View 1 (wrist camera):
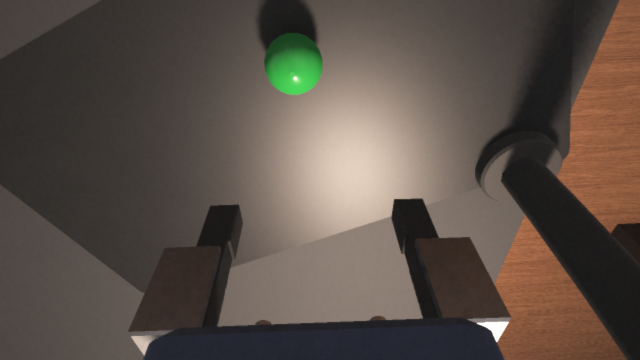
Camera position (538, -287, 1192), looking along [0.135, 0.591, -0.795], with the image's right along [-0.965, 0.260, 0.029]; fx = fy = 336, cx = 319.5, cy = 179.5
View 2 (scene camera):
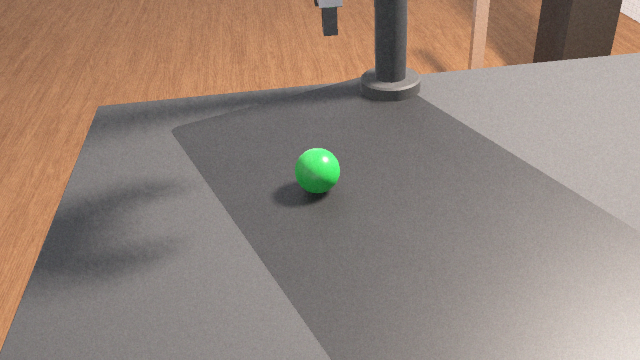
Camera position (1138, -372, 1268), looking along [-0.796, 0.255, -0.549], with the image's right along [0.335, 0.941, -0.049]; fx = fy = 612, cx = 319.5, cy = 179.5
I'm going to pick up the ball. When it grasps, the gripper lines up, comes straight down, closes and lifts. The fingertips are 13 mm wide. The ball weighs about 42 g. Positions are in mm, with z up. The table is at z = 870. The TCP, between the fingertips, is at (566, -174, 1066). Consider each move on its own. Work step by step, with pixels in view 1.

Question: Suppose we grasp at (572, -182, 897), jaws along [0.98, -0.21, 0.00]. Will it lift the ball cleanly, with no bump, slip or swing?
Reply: Open fingertips: (261, 81) and (347, 75)
Their height above the table: 27 mm
Way in: clear.
The fingers overlap it by 23 mm from their tips.
Width at the pads: 47 mm
Once gripped, the pads press on it about 20° from head-on.
Weight: about 42 g
Center of mass: (293, 64), 12 mm horizontally from the middle of where it's gripped
The pads can hold that.
Answer: Yes.

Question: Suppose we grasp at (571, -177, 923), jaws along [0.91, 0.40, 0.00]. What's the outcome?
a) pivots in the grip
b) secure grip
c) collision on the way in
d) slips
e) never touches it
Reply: Open fingertips: (273, 120) and (343, 65)
Their height above the table: 53 mm
Way in: clear.
Between the pads: nothing. They close 6 mm short of it.
Answer: e

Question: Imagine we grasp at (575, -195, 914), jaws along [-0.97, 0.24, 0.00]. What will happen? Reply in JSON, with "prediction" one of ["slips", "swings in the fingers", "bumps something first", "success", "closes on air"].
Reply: Open fingertips: (249, 73) and (341, 70)
Their height above the table: 44 mm
Way in: clear.
The fingers overlap it by 7 mm from their tips.
They meet a corner or a slope.
That's too steep for friction to hold.
Answer: {"prediction": "slips"}
